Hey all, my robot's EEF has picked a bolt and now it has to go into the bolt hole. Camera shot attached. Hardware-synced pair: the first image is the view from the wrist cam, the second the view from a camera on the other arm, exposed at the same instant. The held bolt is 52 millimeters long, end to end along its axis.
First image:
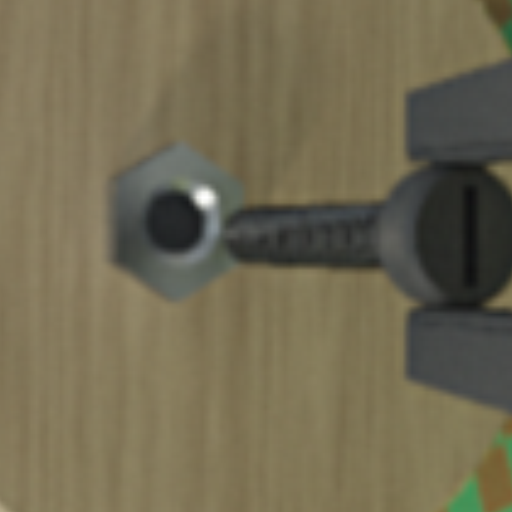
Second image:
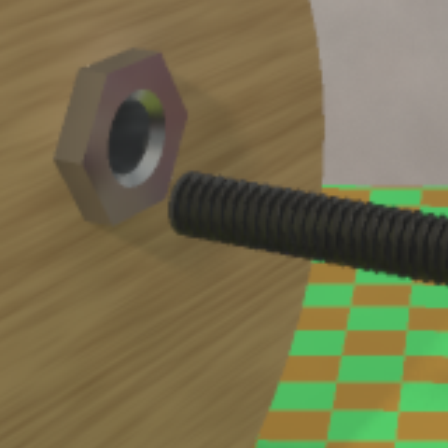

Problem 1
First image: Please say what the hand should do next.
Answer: Shift the bolt 2.0 mm toward the top of the picture and 6.3 mm to the near side. Then guide it straight in.
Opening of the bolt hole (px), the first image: (180, 222)
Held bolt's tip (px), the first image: (247, 236)
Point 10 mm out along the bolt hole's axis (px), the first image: (210, 221)
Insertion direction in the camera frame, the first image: [-0.49, 0.00, 0.87]
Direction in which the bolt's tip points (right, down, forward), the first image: [-0.49, 0.00, 0.87]
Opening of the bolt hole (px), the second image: (137, 138)
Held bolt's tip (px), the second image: (185, 202)
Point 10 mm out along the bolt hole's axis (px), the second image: (207, 150)
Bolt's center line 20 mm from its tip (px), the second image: (332, 230)
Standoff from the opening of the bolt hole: 7.8 mm
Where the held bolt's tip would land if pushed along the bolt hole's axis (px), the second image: (130, 192)
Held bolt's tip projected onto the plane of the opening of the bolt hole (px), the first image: (222, 236)
